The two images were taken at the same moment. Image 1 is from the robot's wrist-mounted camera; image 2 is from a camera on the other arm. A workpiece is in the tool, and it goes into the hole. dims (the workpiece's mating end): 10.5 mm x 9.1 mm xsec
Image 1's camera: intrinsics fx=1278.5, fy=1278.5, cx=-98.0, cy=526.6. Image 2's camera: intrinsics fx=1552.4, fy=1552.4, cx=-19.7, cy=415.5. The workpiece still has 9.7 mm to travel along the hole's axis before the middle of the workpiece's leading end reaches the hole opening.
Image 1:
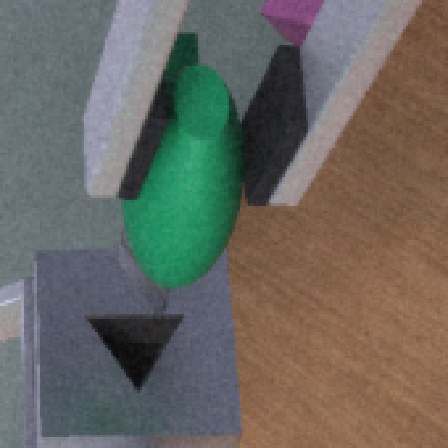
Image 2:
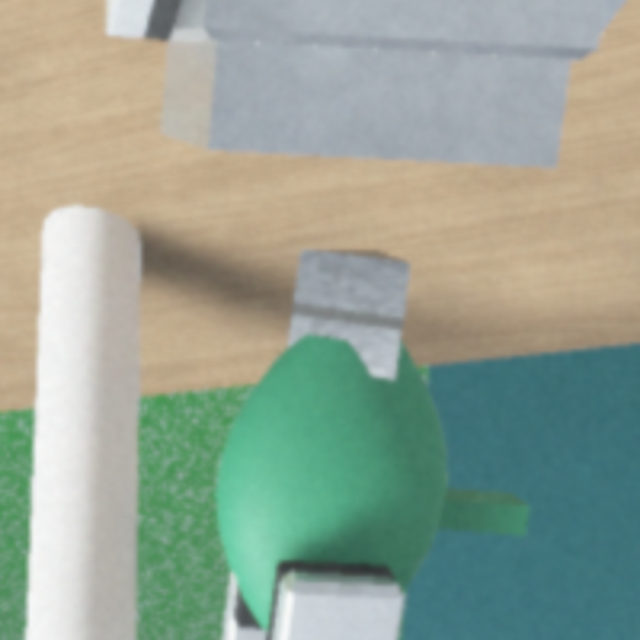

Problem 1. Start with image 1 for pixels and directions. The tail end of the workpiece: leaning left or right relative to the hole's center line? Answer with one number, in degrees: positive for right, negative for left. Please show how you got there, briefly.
Leading end at (157,280)
30 mm back along its center line: (190,148)
If it were straight, that would be at (193,140)
The difference has a component of 1.0 px left
At about 9.04 px/mm, that's 1.0 / 9.04 = 0.1 mm
Its tail end leans asin(0.1 / 30) = 0° that way
Answer: 0
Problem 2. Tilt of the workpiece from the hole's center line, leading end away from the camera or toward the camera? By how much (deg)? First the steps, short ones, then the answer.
Leading end at (157,280)
30 mm back along its center line: (190,148)
If it were straight, that would be at (193,140)
The difference has a component of 8.1 px toward the camera
At about 7.49 px/mm, that's 8.1 / 7.49 = 1.1 mm
Its tail end leans asin(1.1 / 30) = 2° that way, so its leading end points away from the camera
Answer: away, 2 degrees
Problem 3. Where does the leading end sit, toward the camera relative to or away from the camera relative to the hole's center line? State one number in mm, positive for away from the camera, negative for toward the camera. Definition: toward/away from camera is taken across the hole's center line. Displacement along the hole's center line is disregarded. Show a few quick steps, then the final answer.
Image 1: leading end at (157,280), hole at (135,339)
Image 2: leading end at (363,253), hole at (341,149)
Let g be the gap along the axis, d the offset away from image 1's camera, and s the offset to the right in image 1
s ≈ 0.8 mm
In image 1 it looks 8.2 mm out along the axis: 0.49 g + 0.87 d = 8.2
In image 2 it looks 9.6 mm out along the axis: 1.0 g - 0.02 d - 0.04 s = 9.6
Solving: g = 9.7 mm, d = 4.0 mm
Answer: 4.0
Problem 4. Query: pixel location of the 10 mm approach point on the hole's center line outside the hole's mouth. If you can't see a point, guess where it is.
(144,303)
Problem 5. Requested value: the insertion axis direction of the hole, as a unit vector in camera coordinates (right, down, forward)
[0.05, 0.34, 0.94]
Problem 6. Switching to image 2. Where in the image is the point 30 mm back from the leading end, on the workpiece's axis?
(321,555)
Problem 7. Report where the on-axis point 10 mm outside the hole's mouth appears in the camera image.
(330,257)
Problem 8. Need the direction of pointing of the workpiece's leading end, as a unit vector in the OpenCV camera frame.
[0.08, -0.97, -0.21]
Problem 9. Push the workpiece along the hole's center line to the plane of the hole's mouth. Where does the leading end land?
(374,149)
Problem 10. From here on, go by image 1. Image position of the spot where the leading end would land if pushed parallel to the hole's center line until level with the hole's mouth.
(148,316)
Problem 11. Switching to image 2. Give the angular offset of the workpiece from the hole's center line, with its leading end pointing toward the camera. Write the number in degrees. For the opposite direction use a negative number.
-1
